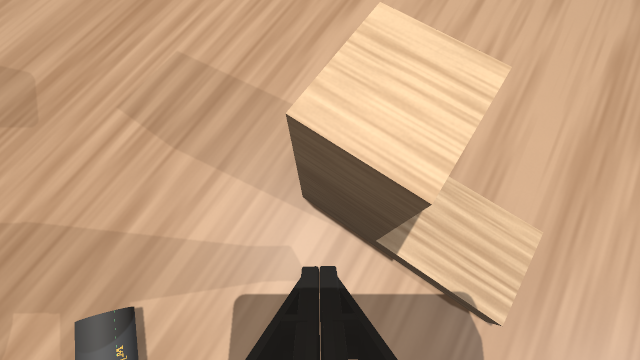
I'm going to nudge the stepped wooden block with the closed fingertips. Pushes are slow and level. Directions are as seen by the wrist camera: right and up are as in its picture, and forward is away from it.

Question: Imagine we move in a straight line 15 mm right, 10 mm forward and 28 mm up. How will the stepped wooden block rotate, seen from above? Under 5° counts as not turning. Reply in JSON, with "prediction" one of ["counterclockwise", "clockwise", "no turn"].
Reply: {"prediction": "clockwise"}
